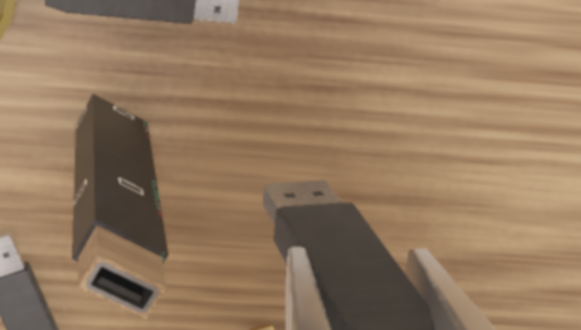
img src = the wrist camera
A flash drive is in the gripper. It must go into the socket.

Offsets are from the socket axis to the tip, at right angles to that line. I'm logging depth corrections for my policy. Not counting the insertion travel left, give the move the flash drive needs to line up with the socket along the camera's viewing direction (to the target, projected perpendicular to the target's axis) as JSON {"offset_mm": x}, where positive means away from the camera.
{"offset_mm": 16}

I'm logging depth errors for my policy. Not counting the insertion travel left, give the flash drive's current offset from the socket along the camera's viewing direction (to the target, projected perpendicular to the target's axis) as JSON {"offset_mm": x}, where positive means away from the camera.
{"offset_mm": -16}

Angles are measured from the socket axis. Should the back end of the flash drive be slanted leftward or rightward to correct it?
It should be slanted leftward.

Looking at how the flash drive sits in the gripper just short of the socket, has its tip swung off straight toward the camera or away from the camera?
Its tip has swung 6° toward the camera.

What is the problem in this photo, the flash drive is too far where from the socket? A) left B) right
B

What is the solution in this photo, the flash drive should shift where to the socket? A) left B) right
A

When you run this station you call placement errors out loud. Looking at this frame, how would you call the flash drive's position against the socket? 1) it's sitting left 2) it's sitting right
2

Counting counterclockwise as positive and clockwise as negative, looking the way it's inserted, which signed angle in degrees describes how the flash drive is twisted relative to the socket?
29°

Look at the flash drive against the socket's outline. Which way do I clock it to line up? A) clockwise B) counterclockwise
A
